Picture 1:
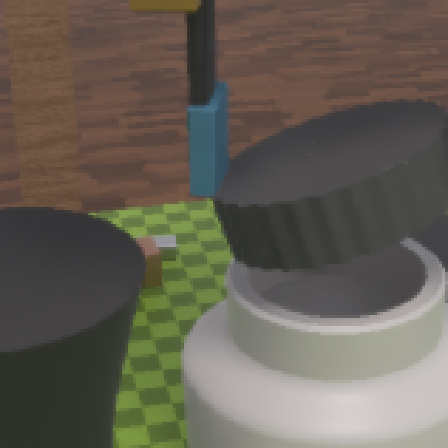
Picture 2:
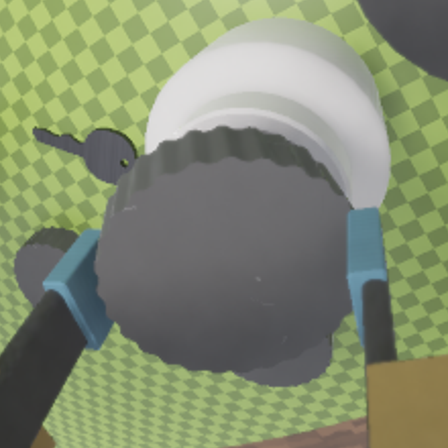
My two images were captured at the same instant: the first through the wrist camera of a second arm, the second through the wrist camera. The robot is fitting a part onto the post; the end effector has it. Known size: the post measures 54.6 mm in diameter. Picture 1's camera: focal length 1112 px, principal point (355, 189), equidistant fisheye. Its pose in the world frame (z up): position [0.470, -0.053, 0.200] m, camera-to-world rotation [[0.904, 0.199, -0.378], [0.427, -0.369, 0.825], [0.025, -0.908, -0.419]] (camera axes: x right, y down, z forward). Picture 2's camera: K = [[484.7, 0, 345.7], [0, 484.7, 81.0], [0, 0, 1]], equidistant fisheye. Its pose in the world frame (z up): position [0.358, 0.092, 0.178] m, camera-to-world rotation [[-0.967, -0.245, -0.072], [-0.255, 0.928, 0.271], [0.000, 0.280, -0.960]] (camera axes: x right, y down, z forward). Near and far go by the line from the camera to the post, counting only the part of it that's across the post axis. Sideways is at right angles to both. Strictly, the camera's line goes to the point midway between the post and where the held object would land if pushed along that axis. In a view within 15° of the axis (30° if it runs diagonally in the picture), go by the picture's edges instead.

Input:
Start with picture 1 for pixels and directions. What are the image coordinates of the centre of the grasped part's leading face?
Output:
(348, 210)

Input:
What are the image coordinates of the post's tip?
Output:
(336, 270)

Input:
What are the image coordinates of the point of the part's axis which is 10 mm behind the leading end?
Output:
(335, 172)

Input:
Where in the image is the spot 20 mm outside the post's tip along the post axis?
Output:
(338, 196)

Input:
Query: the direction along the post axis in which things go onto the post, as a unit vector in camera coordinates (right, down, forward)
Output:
[-0.02, 0.91, 0.42]

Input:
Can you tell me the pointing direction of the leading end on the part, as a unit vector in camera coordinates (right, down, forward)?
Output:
[0.29, 0.90, 0.34]

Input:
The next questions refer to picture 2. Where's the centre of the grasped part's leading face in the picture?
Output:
(227, 241)

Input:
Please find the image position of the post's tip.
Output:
(249, 205)

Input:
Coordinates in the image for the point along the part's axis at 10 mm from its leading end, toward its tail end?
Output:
(232, 266)

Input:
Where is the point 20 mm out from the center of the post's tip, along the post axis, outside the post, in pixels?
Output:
(234, 249)

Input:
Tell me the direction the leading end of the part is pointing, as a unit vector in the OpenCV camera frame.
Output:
[-0.32, -0.27, 0.91]

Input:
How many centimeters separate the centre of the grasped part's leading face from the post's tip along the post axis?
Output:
1.67 cm

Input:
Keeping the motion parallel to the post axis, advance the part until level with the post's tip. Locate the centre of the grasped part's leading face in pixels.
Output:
(240, 206)

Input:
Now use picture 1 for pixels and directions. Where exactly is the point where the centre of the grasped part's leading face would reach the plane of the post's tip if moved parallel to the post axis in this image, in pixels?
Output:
(346, 271)

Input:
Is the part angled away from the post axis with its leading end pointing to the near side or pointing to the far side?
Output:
near side

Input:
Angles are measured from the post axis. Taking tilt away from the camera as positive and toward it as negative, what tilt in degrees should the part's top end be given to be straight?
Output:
-4°

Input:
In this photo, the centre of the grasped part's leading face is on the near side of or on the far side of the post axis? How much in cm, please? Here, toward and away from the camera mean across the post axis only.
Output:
0.02 cm to the near side

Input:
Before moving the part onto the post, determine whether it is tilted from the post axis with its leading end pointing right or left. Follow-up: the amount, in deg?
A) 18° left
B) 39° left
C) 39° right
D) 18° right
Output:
D

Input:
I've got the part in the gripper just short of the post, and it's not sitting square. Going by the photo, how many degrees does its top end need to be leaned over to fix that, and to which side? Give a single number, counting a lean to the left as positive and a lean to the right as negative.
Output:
-18°

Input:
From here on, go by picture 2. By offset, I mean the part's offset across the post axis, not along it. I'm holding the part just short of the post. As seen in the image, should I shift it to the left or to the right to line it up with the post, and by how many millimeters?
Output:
To the right, 2.2 mm
